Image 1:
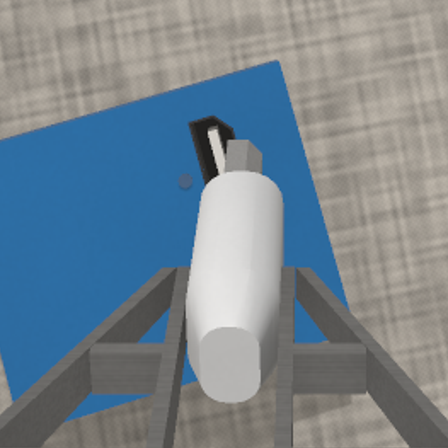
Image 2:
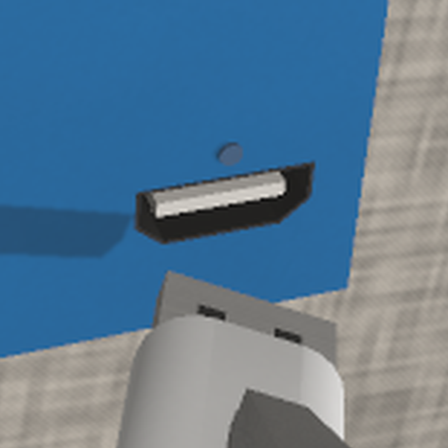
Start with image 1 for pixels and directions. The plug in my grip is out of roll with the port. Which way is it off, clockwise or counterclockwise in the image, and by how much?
Clockwise, by 15°.

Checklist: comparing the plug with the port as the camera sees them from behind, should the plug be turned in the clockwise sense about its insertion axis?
No

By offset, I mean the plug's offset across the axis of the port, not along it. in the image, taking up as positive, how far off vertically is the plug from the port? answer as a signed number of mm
-1.0 mm

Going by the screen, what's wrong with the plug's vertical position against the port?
It's low

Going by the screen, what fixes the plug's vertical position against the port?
Bring it higher

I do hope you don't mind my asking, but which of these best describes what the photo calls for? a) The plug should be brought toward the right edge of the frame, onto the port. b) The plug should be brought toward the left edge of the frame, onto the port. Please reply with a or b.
b

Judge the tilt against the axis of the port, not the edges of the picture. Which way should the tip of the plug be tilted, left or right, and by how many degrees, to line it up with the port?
Left, 3 degrees

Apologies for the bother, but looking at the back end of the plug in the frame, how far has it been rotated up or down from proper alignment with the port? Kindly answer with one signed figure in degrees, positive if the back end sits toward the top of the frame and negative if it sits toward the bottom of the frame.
-26°
